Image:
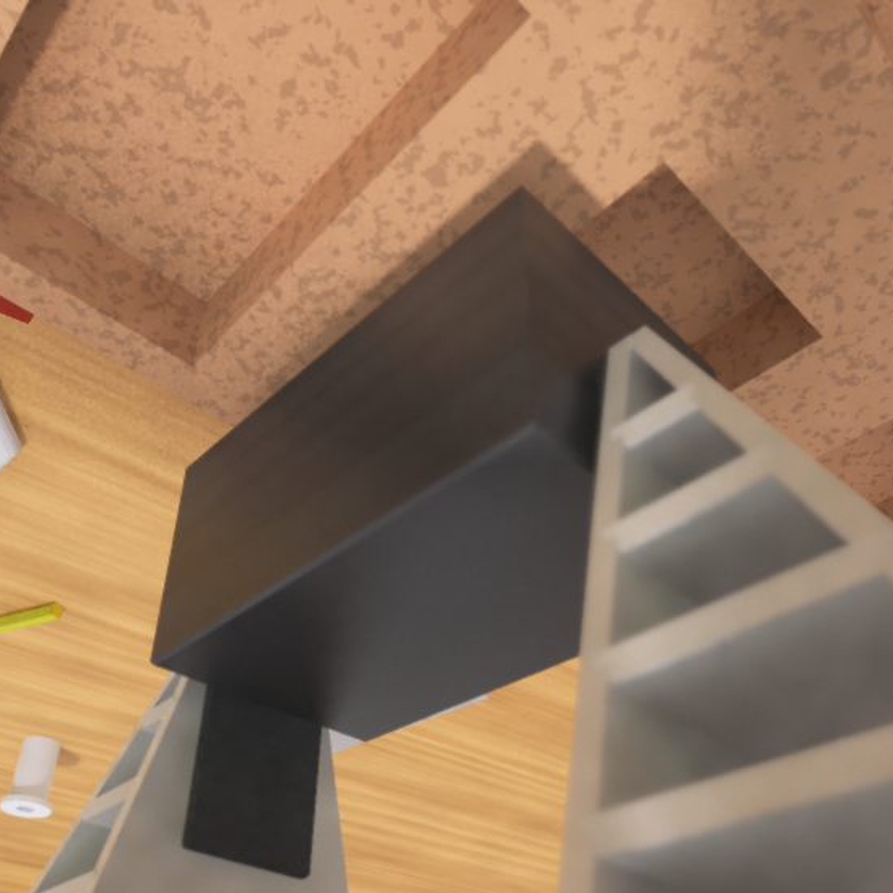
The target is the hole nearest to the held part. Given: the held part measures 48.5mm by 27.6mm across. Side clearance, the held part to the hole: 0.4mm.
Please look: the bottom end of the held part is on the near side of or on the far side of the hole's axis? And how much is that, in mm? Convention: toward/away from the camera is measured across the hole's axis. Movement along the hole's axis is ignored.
6.6 mm to the near side
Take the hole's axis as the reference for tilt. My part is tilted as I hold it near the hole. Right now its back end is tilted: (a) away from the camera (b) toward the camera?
a
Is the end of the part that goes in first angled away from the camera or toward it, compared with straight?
toward
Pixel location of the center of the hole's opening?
(552, 392)
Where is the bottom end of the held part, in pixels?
(430, 419)
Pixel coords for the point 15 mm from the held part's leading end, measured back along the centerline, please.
(428, 540)
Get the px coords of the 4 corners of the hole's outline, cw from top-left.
(317, 440), (663, 161), (823, 337), (483, 538)
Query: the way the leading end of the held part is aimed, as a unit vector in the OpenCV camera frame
[0.02, -0.86, 0.50]
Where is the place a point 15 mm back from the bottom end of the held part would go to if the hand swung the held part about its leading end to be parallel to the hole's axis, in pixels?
(428, 538)
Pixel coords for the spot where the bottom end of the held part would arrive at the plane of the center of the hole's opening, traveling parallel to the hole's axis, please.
(431, 354)
